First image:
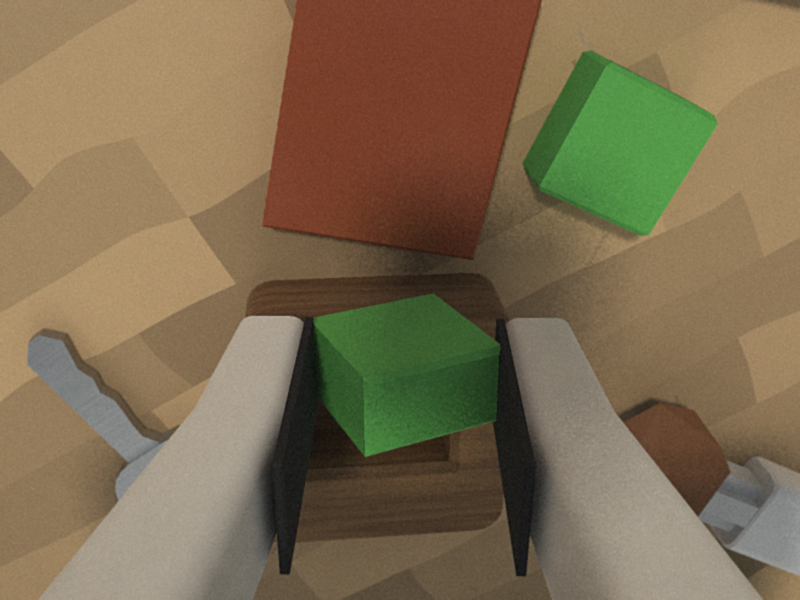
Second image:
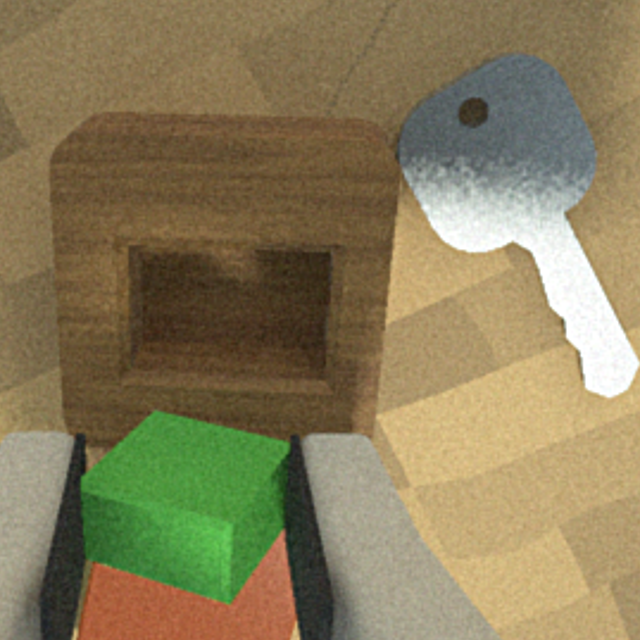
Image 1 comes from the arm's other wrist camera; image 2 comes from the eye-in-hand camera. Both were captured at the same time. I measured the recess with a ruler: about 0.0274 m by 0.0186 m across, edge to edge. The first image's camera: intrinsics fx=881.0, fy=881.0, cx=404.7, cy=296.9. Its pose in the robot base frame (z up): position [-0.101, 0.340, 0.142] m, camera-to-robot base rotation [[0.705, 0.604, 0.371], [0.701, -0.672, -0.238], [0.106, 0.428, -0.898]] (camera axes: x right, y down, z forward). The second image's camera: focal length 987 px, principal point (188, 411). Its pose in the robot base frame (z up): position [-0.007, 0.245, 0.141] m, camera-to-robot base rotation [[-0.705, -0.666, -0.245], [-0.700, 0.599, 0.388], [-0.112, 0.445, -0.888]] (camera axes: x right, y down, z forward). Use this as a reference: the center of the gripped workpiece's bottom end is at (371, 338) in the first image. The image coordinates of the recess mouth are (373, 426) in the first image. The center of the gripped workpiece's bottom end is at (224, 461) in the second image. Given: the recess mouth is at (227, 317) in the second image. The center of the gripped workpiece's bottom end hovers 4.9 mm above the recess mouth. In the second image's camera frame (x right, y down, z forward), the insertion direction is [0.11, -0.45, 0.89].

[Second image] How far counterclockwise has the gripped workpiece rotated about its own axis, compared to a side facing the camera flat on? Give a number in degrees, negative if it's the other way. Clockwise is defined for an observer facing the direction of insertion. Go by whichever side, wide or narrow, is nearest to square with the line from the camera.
34
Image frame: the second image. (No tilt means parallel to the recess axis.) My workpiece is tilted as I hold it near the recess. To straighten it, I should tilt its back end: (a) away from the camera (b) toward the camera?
b
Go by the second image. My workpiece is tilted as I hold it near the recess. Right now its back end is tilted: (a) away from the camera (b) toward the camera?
a
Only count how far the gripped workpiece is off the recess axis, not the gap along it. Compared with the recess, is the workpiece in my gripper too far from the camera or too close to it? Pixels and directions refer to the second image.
It's too far from the camera.
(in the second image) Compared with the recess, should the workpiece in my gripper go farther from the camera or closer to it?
It should go closer to the camera.
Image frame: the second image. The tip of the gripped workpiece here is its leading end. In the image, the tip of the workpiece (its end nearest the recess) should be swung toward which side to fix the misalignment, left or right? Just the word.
left
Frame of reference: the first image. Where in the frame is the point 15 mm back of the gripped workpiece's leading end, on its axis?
(414, 380)
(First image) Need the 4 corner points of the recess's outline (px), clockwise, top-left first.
(290, 384), (453, 376), (450, 466), (295, 475)
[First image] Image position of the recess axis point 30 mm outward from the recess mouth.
(388, 545)
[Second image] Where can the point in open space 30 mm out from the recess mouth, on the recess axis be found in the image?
(206, 417)
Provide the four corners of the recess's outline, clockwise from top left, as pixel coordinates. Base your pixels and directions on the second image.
(126, 247), (334, 256), (324, 384), (129, 374)
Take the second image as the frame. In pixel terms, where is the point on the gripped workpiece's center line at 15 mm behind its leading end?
(176, 516)
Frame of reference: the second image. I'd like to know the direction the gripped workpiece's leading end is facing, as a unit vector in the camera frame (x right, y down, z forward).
[0.45, -0.43, 0.79]
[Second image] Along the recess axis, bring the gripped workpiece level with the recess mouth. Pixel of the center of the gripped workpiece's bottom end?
(227, 445)
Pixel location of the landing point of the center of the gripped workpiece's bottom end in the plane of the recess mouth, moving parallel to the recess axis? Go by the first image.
(369, 324)
